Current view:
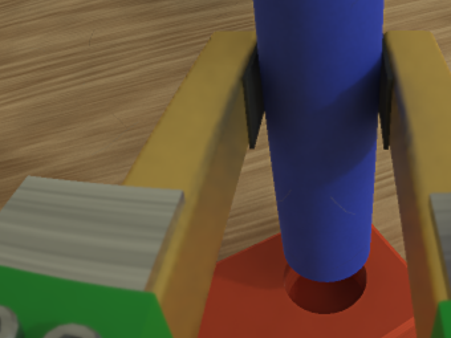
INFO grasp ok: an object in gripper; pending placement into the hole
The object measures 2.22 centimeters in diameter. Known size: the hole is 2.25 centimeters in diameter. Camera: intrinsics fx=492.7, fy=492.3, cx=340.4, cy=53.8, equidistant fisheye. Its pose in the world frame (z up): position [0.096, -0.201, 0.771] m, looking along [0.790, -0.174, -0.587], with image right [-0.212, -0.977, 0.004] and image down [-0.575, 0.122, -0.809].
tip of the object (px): [326, 246]
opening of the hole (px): [325, 277]
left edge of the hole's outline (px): [283, 278]
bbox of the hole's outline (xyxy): [283, 242, 366, 314]
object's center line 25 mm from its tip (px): [324, 180]
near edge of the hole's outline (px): [326, 314]
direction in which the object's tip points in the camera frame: [0.00, 0.85, 0.53]

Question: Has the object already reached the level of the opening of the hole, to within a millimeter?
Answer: no
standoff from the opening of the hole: 10.2 mm
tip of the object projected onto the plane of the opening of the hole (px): [327, 265]
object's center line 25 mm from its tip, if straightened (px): [324, 186]

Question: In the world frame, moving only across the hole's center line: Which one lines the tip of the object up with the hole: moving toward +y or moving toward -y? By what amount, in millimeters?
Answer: 1.3 mm +y

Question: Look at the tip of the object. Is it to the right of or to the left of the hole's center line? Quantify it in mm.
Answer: 0.7 mm right

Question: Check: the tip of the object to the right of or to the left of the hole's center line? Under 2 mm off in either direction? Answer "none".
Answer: none

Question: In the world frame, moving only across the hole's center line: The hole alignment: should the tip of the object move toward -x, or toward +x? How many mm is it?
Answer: 3.6 mm -x

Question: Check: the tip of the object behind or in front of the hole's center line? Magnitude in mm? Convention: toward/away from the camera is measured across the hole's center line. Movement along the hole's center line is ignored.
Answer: 3.7 mm behind

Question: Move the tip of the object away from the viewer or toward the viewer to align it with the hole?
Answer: toward

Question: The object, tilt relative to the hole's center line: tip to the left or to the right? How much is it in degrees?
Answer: 0 degrees

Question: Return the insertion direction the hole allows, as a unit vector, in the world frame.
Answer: [0.00, 0.00, -1.00]

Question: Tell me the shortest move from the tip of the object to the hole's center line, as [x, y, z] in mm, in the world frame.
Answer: [-3.6, 1.3, 0.0]

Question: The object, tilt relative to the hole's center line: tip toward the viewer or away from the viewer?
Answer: toward

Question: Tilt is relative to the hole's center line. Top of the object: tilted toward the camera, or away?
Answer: Away
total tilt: 4 degrees
